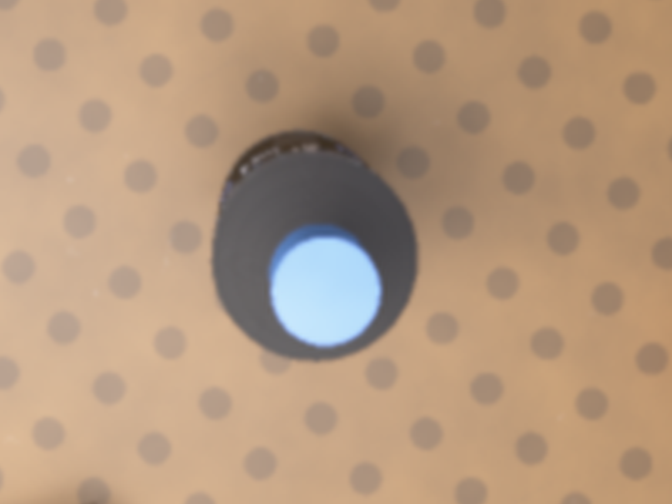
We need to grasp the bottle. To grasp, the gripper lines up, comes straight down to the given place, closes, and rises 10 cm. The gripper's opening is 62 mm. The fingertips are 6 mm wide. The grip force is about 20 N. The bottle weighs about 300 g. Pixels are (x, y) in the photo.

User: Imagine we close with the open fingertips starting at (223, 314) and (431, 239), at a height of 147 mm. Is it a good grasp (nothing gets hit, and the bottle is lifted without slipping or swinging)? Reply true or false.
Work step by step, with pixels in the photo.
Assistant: Way in: clear.
The fingers overlap it by 21 mm from their tips.
Width at the pads: 27 mm
Once gripped, the pads press on it head-on.
Weight: about 300 g
Center of mass: (306, 234), 1 mm horizontally from the middle of where it's gripped
The pads can hold that.
Answer: true
